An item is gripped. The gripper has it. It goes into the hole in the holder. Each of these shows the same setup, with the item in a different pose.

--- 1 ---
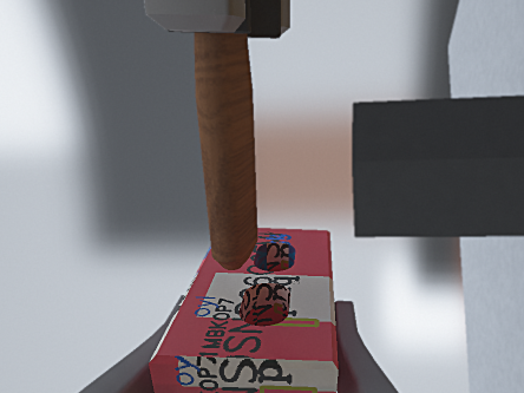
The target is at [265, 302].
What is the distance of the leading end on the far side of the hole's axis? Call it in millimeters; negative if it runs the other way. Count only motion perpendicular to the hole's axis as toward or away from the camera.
3

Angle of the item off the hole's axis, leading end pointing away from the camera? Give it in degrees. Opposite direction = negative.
3

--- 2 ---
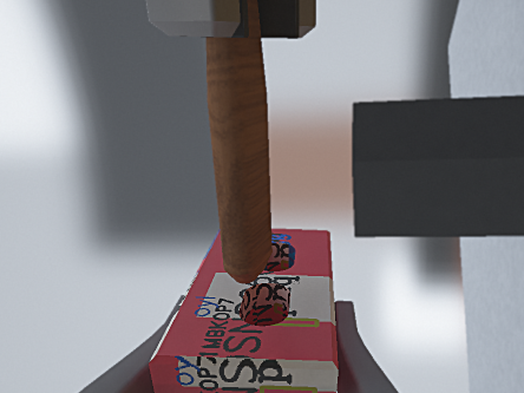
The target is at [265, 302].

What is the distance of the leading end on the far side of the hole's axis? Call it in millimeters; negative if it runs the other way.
-3

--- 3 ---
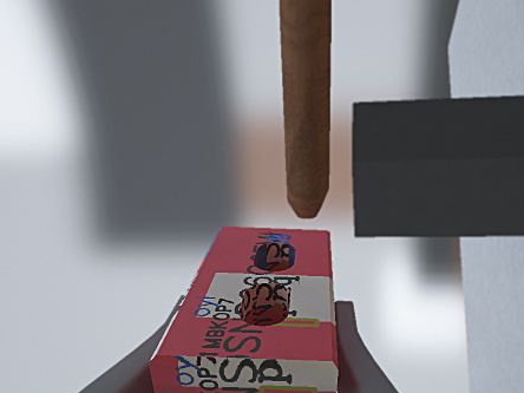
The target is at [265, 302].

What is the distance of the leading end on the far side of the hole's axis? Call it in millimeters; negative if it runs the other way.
-1

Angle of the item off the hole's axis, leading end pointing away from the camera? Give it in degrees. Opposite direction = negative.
2

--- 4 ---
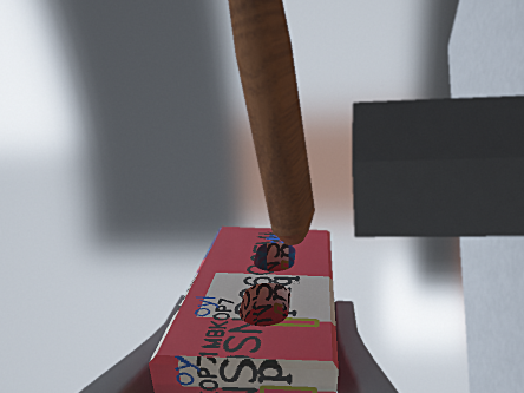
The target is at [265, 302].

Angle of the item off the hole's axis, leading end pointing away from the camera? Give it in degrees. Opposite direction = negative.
3
